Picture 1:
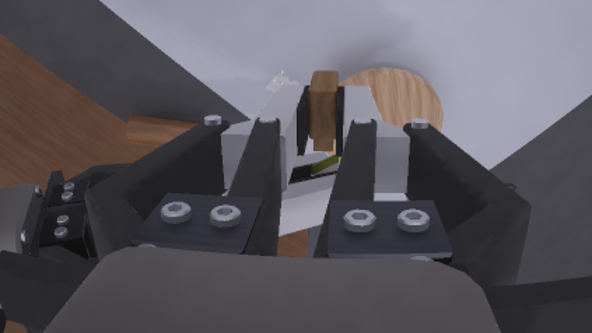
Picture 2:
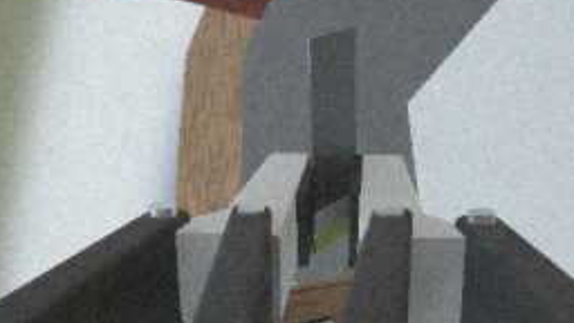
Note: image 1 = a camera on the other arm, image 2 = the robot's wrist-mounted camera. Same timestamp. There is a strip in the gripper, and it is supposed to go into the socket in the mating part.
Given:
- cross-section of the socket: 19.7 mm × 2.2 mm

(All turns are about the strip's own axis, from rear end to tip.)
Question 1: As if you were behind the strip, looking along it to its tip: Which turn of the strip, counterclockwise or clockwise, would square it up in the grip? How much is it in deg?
Counterclockwise, 30°
